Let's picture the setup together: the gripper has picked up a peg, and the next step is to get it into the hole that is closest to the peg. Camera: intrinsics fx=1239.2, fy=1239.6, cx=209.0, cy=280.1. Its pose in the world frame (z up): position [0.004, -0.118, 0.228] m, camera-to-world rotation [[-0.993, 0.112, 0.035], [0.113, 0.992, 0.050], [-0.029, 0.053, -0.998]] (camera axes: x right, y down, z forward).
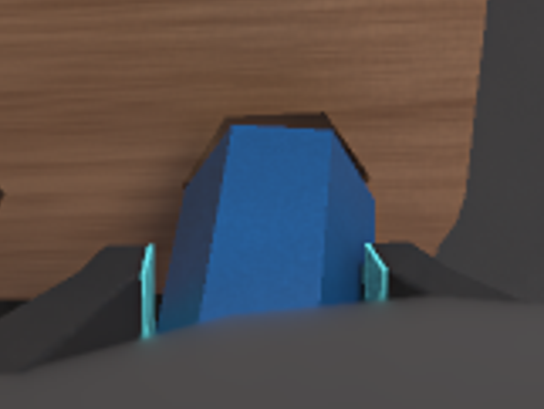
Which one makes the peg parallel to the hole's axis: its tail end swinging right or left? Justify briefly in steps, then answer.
Leading end at (279, 194)
20 mm back along its center line: (269, 283)
If it were straight, that would be at (286, 283)
The difference has a component of 16.8 px left
At about 7.11 px/mm, that's 16.8 / 7.11 = 2.4 mm
Its tail end leans asin(2.4 / 20) = 7° that way, so its leading end points right
=> Right
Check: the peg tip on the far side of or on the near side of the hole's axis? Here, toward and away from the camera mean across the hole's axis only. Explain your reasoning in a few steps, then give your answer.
Leading end at (279, 194), hole at (276, 181)
Gap along the axis ≈ 8.6 mm
Pushed straight in, it lands at (277, 160)
Its miss has a component of 21.1 px to the near side
Scale that way ≈ 4.99 px/mm
Offset = 21.1 / 4.99 = 4.2 mm
=> Near side
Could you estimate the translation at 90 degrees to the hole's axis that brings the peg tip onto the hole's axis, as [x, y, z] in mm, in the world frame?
[0.4, 3.2, -2.7]
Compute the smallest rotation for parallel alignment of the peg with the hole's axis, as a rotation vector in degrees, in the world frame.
[0, -5, 4]
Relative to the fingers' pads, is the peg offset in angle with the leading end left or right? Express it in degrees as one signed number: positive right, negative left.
7
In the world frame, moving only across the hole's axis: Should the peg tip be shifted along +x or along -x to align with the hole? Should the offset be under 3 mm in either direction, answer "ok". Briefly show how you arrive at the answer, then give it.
Move right ≈ -0.4 mm, along [-1.00, 0.04, 0.03]
Move to the far side ≈ 4.2 mm, along [0.01, 0.77, -0.64]
x: -0.4 × -1.0 + 4.2 × 0.01 = 0.4 mm
=> ok
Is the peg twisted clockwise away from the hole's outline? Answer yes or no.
Yes
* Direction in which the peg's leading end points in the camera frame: [0.11, -0.68, 0.73]
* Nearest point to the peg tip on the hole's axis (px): (278, 216)
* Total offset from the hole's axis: 4.3 mm
